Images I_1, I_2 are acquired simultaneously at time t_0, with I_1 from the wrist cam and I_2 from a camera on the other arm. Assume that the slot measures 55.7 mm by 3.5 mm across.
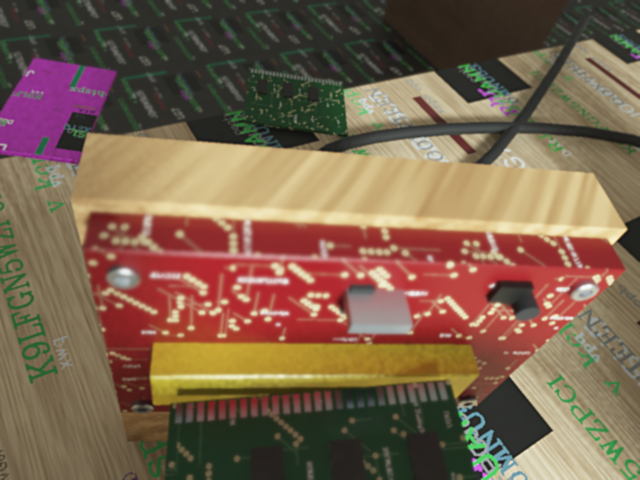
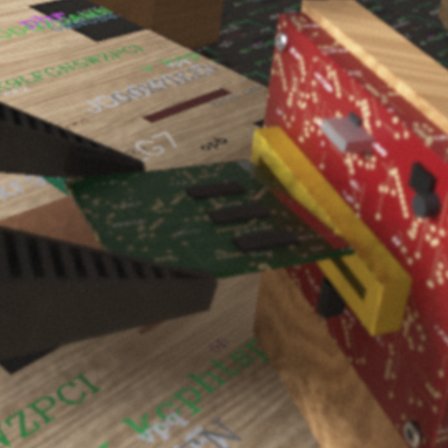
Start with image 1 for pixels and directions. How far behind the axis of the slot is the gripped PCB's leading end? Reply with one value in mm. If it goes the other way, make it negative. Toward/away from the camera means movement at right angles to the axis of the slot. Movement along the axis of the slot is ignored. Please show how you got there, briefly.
Image 1: leading end at x=312, y=392, slot at x=318, y=390
Image 2: leading end at x=296, y=201, slot at x=305, y=220
Let g be the gap along the axis, d the offset away from image 1's camera, and s the offset to the right in image 1
s ≈ -1.4 mm
In image 1 it looks 0.2 mm out along the axis: 0.92 g + 0.38 d = 0.2
In image 2 it looks -4.6 mm across the axis (down is positive): 0.92 d + 0.4 s = -4.6
Solving: g = 2.0 mm, d = -4.4 mm
Final answer: -4.4

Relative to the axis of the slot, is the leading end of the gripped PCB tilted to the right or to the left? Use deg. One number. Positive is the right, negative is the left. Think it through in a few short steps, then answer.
Leading end at x=312, y=392
10 mm back along its center line: x=317, y=445
If it were straight, that would be at x=317, y=445
The difference has a component of 0.0 px to the right
At about 5.53 px/mm, that's 0.0 / 5.53 = 0.0 mm
Its tail end leans asin(0.0 / 10) = 0° that way
Final answer: 0

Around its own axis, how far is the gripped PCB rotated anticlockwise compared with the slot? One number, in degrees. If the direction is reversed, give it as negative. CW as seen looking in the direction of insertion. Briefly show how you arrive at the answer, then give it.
Across its leading end, its midline runs from x=174, y=404 to x=445, y=380
Matched to the slot, that would run from x=172, y=394 to x=438, y=390
So it's rolled about 10° anticlockwise
Final answer: 10

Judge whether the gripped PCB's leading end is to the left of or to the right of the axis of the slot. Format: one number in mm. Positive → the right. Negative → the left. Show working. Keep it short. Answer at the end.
Leading end at x=312, y=392, slot at x=318, y=390
Gap along the axis ≈ 2.0 mm
Pushed straight in, it lands at x=311, y=382
Its miss has a component of 7.0 px to the left
Scale that way ≈ 5.04 px/mm
Offset = 7.0 / 5.04 = 1.4 mm
Final answer: -1.4

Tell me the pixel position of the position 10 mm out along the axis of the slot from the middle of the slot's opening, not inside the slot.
x=324, y=440

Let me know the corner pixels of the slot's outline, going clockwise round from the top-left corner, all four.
x=177, y=388, x=450, y=385, x=443, y=392, x=177, y=395

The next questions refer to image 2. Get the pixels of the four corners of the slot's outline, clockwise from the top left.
x=259, y=154, x=366, y=289, x=363, y=303, x=257, y=165

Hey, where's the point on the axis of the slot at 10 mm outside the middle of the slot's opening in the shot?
x=266, y=226

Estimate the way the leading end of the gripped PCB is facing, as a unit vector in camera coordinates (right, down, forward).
[0.89, -0.05, 0.46]

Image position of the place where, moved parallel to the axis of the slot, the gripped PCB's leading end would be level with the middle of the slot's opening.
x=303, y=200
